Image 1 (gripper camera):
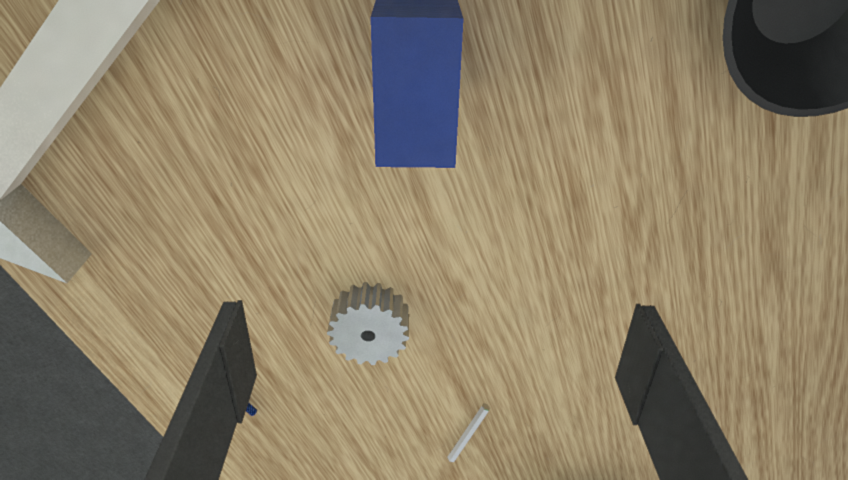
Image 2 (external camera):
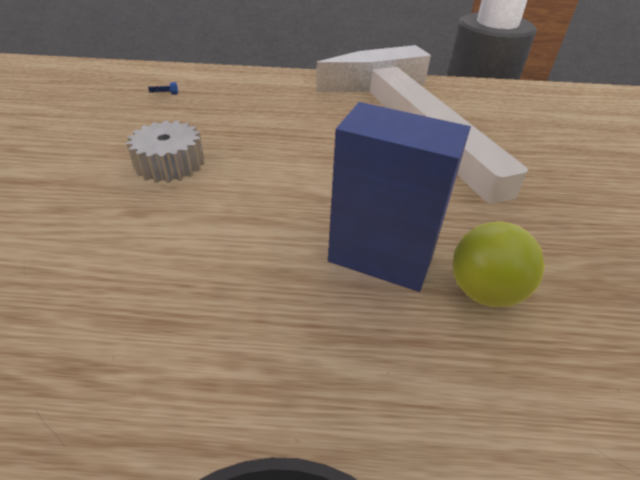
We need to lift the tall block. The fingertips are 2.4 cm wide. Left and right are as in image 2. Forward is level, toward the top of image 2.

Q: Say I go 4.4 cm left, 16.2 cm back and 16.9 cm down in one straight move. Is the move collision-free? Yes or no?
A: No
